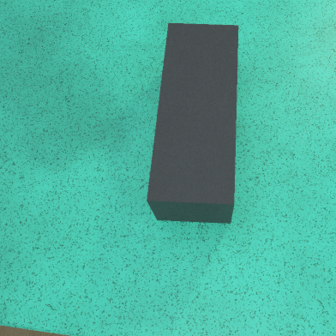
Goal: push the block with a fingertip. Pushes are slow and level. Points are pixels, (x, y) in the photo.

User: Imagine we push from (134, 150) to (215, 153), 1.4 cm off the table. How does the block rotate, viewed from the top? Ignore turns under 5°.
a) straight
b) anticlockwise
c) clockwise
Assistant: b
